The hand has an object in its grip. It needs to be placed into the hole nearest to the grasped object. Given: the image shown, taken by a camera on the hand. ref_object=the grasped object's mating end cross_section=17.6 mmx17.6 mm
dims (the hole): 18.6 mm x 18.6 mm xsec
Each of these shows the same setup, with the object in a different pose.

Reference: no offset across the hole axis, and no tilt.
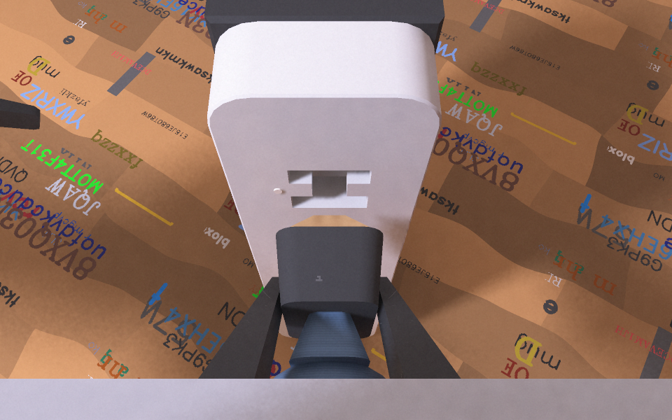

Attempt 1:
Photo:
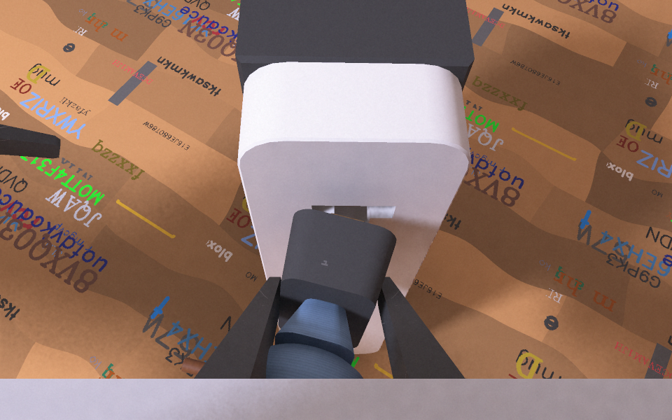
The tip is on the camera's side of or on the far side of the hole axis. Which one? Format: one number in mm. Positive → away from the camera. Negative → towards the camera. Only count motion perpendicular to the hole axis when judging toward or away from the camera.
-2.1

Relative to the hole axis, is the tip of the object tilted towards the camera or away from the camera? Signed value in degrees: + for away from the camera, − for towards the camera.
8

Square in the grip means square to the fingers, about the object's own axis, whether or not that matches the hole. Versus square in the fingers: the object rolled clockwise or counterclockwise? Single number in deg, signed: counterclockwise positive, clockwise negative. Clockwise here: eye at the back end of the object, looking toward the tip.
-6

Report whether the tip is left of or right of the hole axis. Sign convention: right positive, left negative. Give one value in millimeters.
-1.3

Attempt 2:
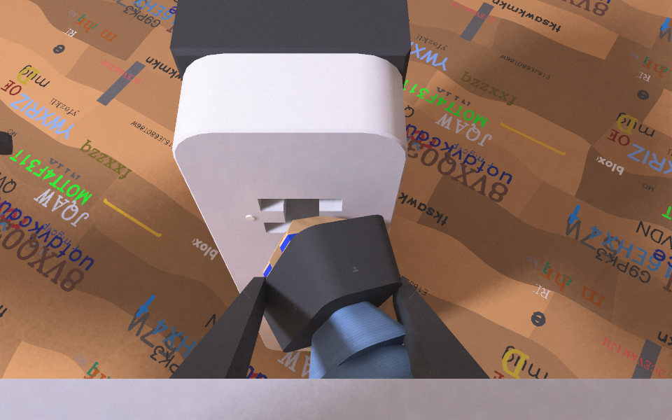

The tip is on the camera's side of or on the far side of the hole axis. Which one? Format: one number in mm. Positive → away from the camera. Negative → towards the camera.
-2.5

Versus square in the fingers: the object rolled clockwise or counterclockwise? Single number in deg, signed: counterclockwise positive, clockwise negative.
-24

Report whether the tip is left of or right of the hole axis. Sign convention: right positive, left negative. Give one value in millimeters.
0.0

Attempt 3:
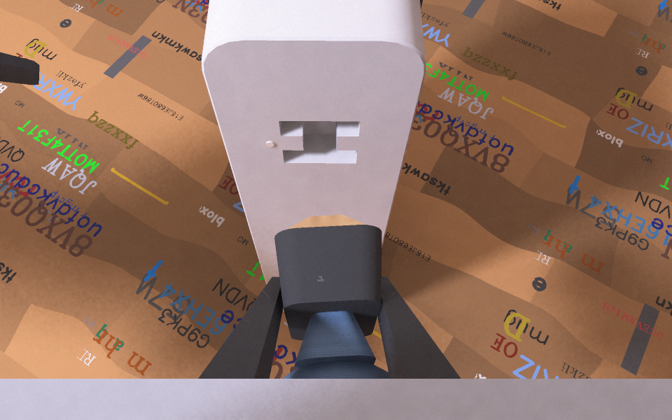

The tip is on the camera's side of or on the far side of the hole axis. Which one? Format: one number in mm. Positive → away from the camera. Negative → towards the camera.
1.1

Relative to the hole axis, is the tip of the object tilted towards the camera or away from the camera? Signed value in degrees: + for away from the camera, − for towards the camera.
0

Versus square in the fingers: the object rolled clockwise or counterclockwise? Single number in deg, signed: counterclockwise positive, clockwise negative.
0

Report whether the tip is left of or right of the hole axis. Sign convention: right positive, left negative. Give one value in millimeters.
1.6

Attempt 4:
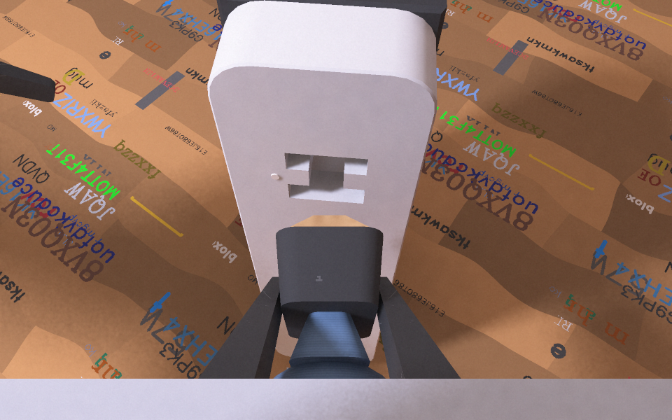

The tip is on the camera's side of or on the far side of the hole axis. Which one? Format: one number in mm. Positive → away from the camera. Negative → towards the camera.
1.5

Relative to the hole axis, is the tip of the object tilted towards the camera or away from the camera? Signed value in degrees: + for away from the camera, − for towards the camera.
-5

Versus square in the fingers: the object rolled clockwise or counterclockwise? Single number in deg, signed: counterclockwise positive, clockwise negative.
0

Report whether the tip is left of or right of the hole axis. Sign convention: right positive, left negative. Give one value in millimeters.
1.9

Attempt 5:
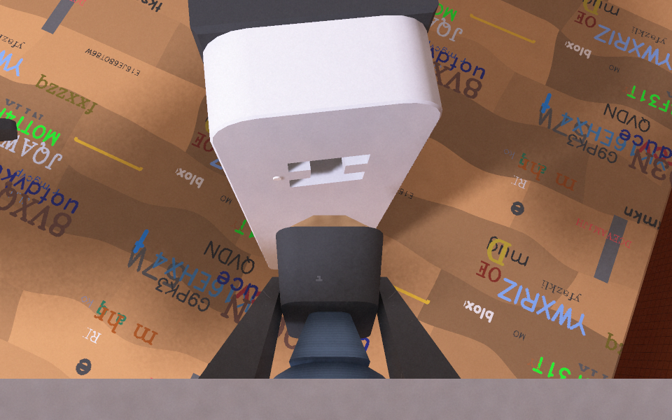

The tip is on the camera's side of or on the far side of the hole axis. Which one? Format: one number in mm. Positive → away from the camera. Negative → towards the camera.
-2.8

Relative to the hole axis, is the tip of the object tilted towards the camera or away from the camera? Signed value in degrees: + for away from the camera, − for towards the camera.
12

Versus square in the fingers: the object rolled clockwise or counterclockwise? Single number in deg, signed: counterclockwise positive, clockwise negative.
0

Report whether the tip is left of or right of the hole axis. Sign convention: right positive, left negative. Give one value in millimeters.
-1.2

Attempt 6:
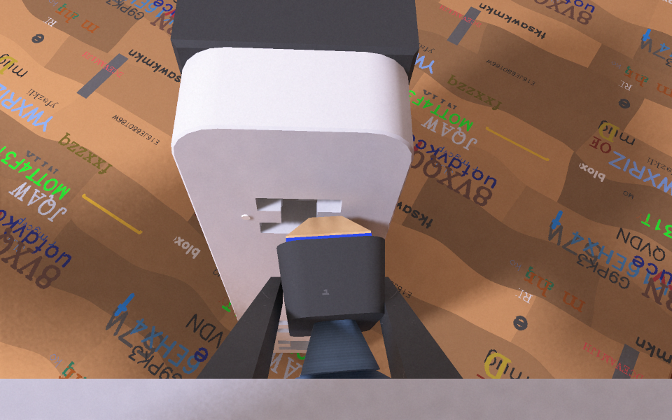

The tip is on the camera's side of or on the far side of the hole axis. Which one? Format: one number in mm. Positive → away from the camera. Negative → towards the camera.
-1.7

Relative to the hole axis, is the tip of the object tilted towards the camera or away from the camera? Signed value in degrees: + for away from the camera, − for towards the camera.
-7

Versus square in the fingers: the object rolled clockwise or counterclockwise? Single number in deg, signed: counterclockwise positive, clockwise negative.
-3

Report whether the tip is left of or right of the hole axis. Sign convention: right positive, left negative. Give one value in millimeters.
5.8

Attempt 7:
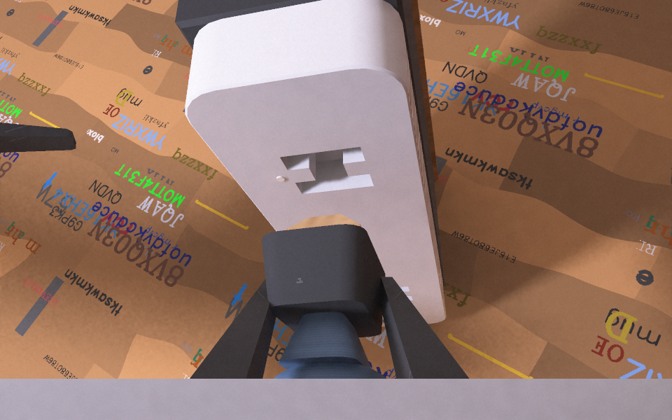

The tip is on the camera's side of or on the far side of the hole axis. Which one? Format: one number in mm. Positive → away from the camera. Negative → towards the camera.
0.0

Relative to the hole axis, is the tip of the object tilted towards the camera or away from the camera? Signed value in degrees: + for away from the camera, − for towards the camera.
0

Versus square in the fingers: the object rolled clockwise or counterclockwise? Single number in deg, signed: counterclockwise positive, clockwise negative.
13

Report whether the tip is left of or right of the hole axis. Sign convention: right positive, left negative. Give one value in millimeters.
-0.2
